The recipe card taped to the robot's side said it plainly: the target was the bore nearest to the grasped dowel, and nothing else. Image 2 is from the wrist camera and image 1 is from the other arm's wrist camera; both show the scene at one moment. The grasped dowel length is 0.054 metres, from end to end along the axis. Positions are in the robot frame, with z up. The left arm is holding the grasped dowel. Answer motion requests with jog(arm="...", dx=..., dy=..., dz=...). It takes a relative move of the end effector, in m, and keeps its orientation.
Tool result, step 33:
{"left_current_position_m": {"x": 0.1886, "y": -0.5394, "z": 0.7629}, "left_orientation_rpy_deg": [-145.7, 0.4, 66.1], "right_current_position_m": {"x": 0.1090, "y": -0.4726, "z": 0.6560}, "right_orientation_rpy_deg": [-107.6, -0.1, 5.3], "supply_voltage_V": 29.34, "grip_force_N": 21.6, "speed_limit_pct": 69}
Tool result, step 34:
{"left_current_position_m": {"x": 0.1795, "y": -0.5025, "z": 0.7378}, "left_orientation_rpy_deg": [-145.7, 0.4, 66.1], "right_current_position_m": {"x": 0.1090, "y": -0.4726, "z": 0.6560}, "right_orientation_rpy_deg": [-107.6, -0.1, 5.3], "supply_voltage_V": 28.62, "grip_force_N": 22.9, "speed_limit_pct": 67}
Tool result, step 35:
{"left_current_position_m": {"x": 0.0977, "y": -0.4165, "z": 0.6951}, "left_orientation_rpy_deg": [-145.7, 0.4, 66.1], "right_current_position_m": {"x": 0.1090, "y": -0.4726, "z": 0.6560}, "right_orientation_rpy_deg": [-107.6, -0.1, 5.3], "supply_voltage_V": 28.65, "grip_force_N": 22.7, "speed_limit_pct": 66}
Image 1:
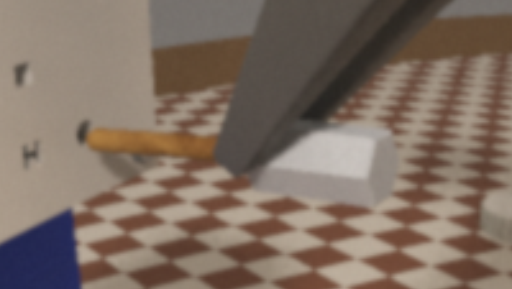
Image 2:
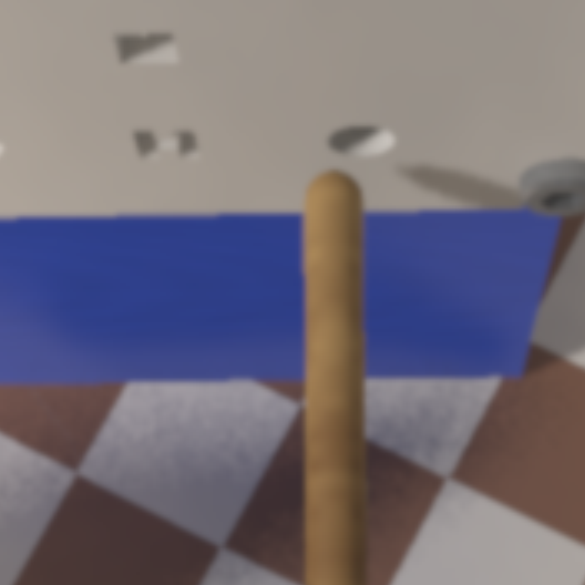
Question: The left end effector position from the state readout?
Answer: {"x": 0.0977, "y": -0.4165, "z": 0.6951}

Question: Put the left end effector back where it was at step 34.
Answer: jog(arm="left", dx=0.0818, dy=-0.0860, dz=0.0427)

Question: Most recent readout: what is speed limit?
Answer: 66%
